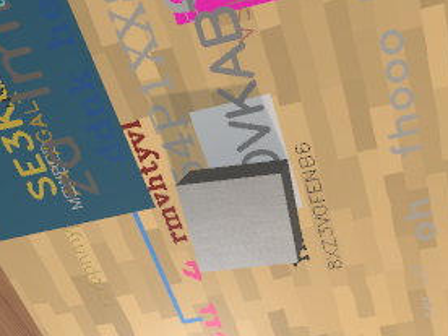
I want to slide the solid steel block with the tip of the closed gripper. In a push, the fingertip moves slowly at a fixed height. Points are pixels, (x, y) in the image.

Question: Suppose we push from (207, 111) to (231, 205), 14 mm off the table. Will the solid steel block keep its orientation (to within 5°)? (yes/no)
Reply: no
